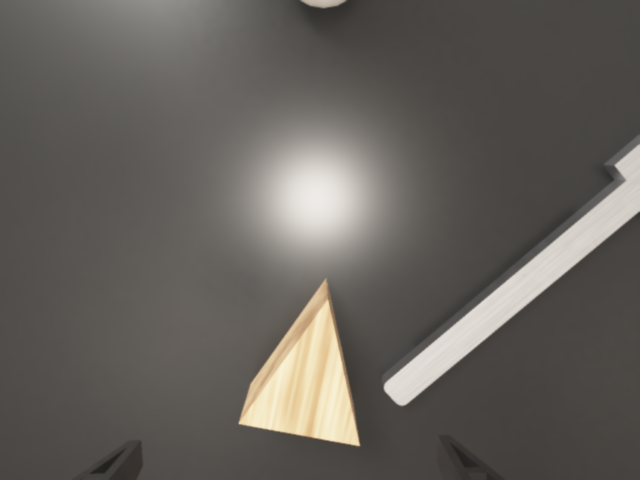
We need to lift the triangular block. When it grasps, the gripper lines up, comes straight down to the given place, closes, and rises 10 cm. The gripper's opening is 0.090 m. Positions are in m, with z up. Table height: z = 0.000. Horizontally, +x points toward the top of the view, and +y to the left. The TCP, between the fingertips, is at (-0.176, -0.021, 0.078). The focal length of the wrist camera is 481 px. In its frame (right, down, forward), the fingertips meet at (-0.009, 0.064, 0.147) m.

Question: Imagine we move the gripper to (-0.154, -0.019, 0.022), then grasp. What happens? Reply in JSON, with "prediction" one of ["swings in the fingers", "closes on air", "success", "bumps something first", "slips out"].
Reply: {"prediction": "success"}
